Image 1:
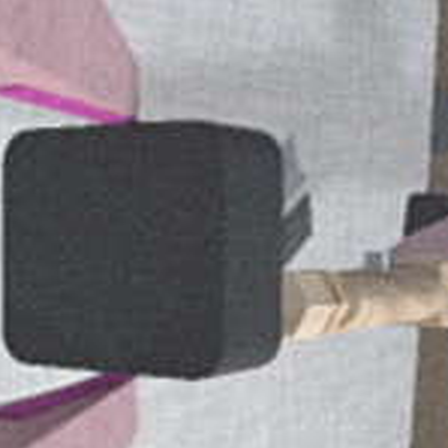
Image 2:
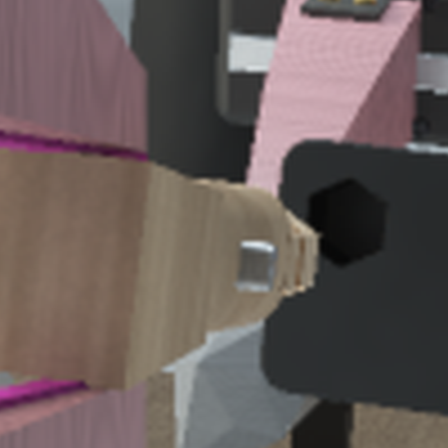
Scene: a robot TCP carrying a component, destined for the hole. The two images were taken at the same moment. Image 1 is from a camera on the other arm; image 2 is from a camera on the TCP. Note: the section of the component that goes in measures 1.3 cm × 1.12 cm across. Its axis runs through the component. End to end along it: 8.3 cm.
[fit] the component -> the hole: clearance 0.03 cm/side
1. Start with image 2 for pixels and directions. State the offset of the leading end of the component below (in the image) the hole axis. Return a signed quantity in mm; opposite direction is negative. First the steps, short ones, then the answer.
Tip at [276, 255], hole at [345, 222]
Gap along the axis ≈ 27.5 mm
Pushed straight in, it lands at [318, 246]
Its miss has a component of 23.8 px toward the bottom of the picture
Scale that way ≈ 6.75 px/mm
Offset = 23.8 / 6.75 = 3.5 mm
Answer: 3.5

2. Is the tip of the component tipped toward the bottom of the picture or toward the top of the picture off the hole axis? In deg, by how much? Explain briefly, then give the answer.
Tip at [276, 255]
50 mm back along its center line: [162, 259]
If it were straight, that would be at [165, 277]
The difference has a component of 18.0 px toward the top of the picture
At about 9.67 px/mm, that's 18.0 / 9.67 = 1.9 mm
Its rear end leans asin(1.9 / 50) = 2° that way, so its tip points toward the bottom of the picture
Answer: down, 2°

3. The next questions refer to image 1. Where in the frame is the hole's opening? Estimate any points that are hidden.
[211, 291]

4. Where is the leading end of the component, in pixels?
[277, 305]

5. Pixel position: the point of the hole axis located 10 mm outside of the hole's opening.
[246, 288]

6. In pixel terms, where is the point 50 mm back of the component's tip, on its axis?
[400, 294]

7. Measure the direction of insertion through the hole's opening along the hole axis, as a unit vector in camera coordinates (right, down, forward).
[-0.46, -0.01, -0.89]

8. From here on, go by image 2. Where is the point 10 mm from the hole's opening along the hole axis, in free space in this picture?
[332, 224]

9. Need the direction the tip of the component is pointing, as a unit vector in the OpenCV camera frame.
[0.18, 0.00, 0.98]

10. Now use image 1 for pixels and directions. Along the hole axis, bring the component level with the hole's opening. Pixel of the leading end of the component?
[188, 315]

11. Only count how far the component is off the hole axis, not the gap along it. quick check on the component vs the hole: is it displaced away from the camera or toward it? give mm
away from the camera, 4.4 mm

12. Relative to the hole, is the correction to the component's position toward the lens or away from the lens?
Toward the lens

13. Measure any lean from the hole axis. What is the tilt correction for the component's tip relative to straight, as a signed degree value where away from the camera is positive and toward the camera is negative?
-2°
